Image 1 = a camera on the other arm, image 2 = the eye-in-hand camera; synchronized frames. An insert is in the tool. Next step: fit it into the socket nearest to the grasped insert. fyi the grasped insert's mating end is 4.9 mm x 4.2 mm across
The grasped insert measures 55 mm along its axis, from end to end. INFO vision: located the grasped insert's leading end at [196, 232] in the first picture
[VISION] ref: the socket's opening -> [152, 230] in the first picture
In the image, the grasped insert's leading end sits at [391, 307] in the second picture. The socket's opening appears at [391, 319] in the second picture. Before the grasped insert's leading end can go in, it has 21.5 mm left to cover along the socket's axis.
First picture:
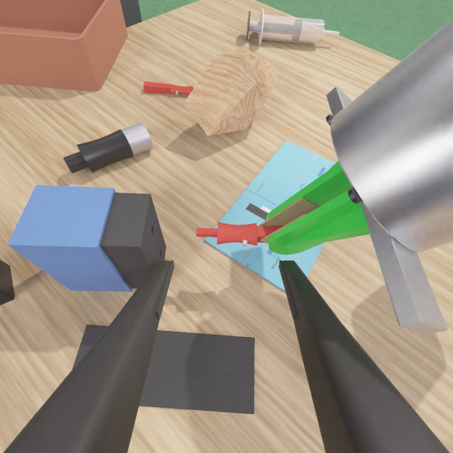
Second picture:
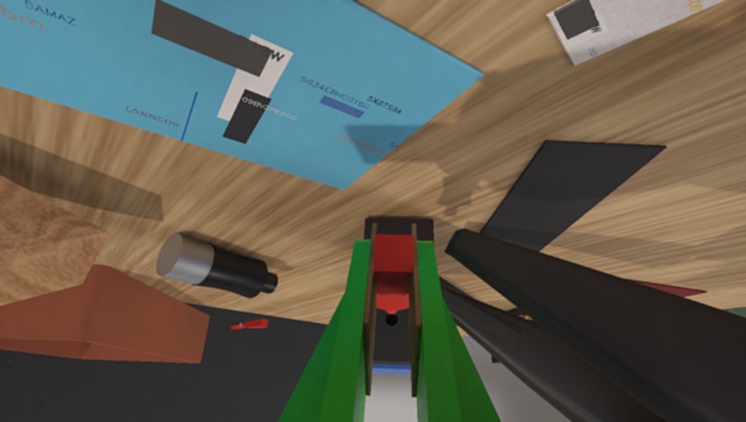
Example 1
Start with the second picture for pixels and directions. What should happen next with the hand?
It's lined up and straight, so slide it straight in.

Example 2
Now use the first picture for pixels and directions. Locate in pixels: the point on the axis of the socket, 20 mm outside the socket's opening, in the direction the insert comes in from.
[193, 232]

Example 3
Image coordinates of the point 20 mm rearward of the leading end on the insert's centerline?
[237, 233]

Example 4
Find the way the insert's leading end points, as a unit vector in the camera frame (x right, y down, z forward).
[-1.00, -0.03, -0.04]

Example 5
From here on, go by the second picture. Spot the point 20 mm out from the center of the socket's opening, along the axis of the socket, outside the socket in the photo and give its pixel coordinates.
[391, 308]

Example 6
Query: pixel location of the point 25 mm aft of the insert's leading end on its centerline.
[392, 289]

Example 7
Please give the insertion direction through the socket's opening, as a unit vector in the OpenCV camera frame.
[0.03, 0.41, 0.91]

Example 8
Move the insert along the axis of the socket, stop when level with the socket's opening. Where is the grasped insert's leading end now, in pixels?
[391, 319]

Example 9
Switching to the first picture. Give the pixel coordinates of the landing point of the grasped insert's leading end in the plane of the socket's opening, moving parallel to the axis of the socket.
[152, 230]
